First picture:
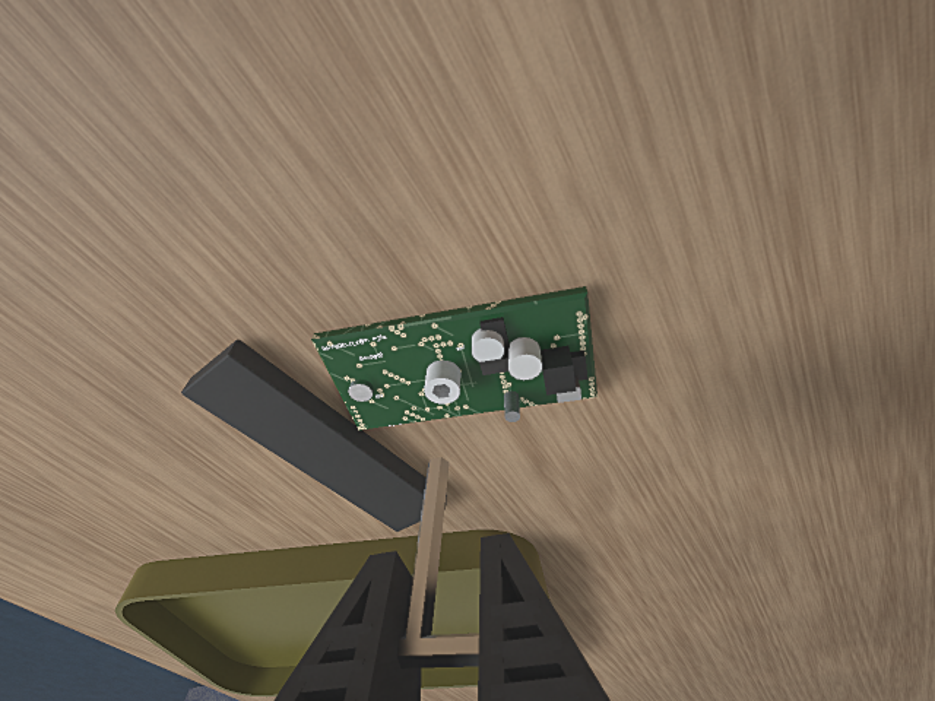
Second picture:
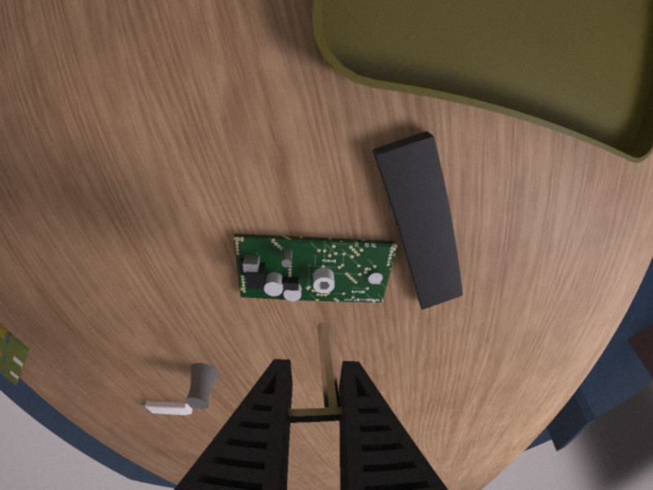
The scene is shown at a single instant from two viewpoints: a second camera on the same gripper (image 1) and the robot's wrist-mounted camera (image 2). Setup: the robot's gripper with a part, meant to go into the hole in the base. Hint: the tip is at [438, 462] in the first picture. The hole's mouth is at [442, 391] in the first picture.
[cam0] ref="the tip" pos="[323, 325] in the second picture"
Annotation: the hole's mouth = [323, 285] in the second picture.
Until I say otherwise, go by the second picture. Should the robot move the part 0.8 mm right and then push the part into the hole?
Not yet. Swing the part's rear end 3° left and 2° to the far side, pivoting on its tip. Turn it 3° clockwise, as seen from its rear end. Then make that move, and guide it straight in.
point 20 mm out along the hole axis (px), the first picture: [435, 455]
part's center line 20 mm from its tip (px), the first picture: [427, 553]
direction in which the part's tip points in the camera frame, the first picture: [0.06, -0.67, 0.74]
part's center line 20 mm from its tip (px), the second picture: [328, 370]
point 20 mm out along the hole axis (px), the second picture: [325, 321]
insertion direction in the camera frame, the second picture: [-0.04, -0.56, 0.82]
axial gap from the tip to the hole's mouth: 21.9 mm
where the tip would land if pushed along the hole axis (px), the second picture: [321, 285]
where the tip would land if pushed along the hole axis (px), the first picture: [445, 390]
